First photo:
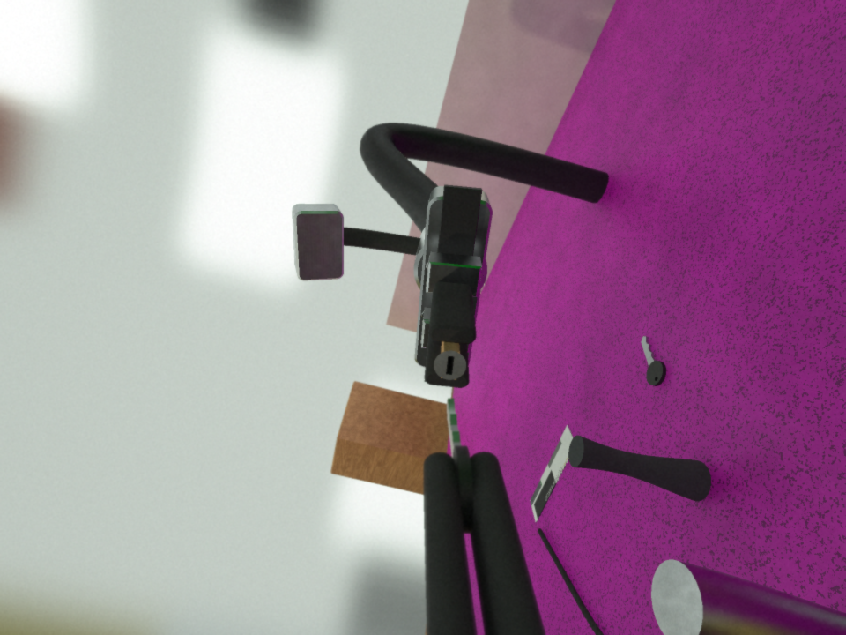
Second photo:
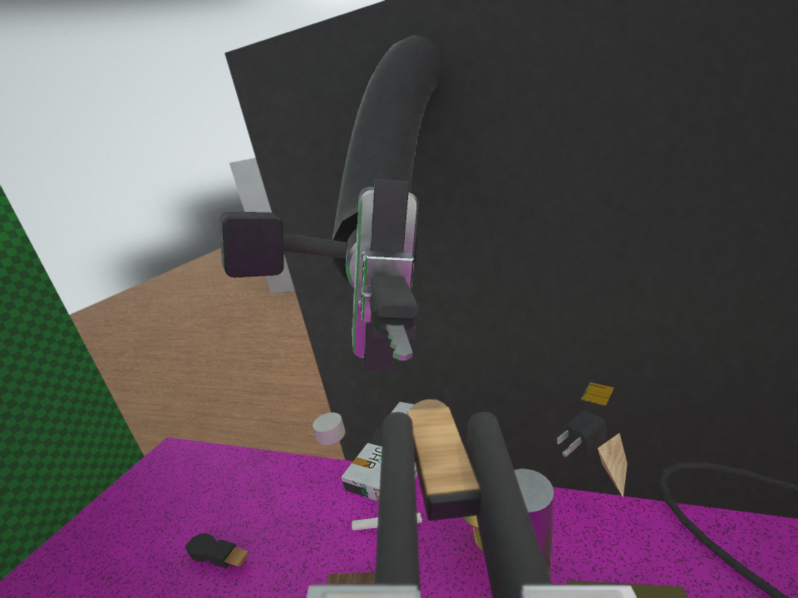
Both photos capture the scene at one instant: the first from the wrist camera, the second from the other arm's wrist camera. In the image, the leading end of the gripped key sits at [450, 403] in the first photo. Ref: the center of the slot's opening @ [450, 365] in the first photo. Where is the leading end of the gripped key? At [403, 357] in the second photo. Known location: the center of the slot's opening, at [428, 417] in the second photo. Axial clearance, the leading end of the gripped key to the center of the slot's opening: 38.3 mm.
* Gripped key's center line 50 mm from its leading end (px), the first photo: [464, 504]
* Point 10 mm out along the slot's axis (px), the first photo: [450, 375]
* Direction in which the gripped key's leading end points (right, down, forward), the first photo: [-0.02, -0.35, 0.94]
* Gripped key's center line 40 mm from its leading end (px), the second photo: [393, 322]
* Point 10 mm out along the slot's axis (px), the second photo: [422, 399]
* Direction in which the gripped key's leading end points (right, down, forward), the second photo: [0.12, 0.32, -0.94]
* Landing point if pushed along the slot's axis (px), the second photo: [418, 416]
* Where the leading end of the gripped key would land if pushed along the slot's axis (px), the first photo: [449, 359]

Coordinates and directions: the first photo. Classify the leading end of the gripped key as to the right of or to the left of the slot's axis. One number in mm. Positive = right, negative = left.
-0.4

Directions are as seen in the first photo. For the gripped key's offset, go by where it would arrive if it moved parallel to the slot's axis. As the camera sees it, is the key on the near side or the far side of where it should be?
the near side

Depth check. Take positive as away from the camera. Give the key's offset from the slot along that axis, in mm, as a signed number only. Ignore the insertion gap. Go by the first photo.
-3.2

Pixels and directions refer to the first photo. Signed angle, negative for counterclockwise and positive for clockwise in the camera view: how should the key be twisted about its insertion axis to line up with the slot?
5°

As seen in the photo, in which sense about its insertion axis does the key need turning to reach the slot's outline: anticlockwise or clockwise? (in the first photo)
clockwise

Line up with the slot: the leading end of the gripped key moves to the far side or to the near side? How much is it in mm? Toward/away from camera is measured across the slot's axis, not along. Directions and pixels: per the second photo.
Far side, 1.5 mm

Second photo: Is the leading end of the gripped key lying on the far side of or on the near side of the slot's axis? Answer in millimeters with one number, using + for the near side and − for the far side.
1.5
